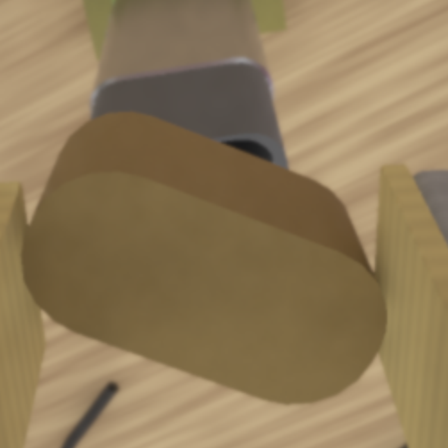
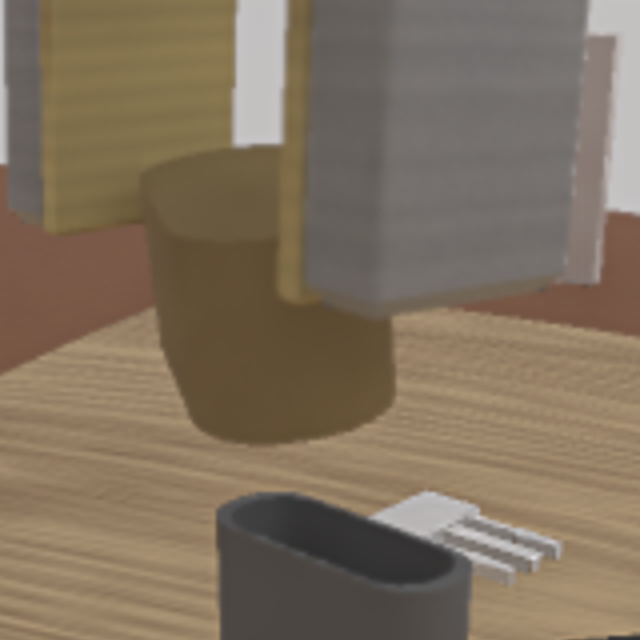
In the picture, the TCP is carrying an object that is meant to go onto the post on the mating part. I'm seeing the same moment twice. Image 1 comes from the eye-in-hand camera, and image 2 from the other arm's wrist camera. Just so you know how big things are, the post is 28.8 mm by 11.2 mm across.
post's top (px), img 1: (182, 180)
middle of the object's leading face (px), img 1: (203, 213)
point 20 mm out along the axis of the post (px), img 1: (182, 273)
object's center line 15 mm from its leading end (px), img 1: (205, 283)
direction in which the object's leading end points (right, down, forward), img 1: [0.00, -0.28, 0.96]
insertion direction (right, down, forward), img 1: [-0.01, -0.40, 0.92]
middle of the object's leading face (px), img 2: (270, 367)
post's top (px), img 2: (339, 537)
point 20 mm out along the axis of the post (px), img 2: (343, 333)
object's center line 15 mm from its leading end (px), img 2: (254, 205)
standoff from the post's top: 0.0174 m
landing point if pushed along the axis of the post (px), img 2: (270, 545)
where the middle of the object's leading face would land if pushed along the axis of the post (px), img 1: (199, 139)

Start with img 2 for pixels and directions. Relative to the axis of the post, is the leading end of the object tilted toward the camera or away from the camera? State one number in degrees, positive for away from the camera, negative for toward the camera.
5

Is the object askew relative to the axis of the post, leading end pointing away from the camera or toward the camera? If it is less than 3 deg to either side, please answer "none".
away

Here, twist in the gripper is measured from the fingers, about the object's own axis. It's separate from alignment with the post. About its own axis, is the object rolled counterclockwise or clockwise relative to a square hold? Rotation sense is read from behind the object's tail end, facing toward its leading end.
clockwise

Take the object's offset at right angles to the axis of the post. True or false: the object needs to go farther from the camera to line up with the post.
True

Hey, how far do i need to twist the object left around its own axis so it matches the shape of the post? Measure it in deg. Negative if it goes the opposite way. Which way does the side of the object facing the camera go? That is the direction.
-32

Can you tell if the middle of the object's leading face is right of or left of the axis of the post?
left

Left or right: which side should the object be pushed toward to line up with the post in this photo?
right

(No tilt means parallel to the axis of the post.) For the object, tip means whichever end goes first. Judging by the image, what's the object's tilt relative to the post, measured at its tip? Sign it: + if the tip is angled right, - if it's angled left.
6°

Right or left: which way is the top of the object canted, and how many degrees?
Left, 6 degrees

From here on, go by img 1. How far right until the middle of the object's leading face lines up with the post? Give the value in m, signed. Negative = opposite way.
-0.0025

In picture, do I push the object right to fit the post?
No
